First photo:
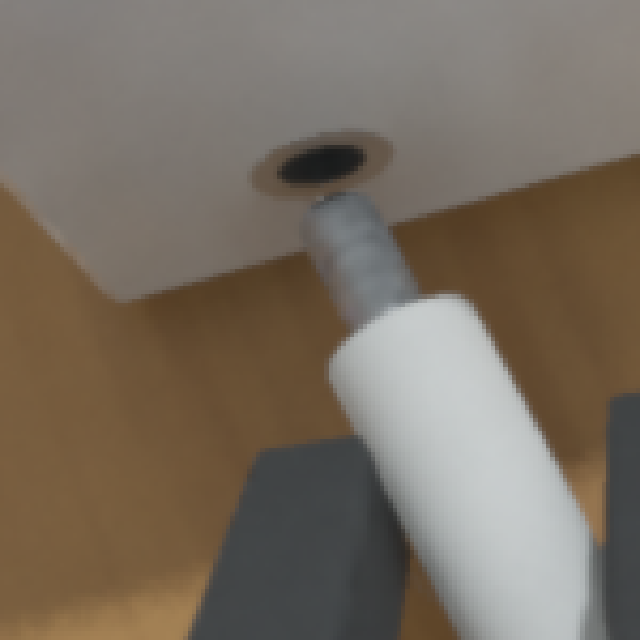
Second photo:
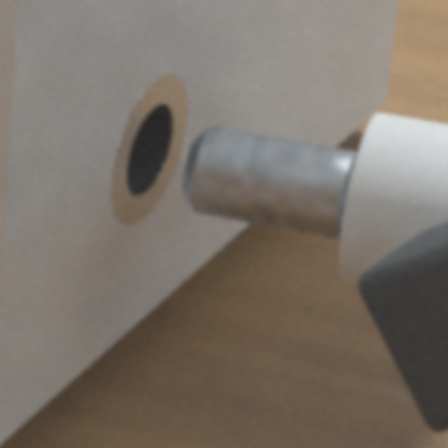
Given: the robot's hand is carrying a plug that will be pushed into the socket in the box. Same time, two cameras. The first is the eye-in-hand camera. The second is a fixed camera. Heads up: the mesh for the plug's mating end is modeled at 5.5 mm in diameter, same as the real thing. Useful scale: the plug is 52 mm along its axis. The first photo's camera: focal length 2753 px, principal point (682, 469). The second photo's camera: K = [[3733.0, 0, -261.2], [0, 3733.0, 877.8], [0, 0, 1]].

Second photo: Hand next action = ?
Tilt the plug's rear end 7° down in the image and 10° towards the camera, pivoting on its tip. Then push it straight in.
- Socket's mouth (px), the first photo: (322, 165)
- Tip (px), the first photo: (331, 207)
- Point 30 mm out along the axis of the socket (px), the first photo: (423, 579)
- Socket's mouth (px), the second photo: (149, 149)
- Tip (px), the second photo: (191, 167)
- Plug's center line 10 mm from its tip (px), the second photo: (345, 195)
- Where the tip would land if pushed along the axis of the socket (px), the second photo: (148, 153)
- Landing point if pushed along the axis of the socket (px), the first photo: (321, 166)
